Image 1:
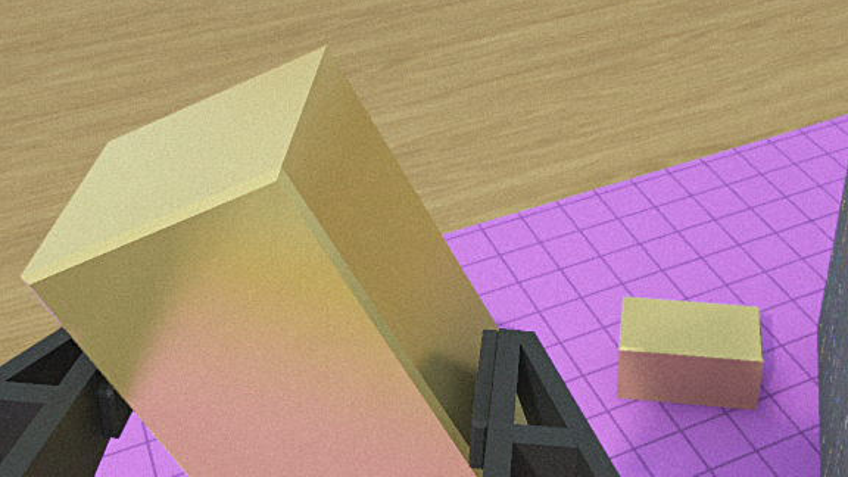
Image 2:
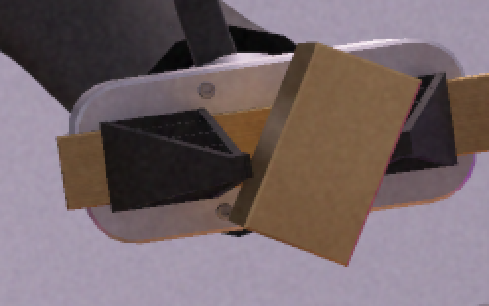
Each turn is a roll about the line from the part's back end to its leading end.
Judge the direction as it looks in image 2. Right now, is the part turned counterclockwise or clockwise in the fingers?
Clockwise
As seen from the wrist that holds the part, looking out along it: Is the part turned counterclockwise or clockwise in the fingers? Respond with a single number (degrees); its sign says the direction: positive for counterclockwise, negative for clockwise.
29
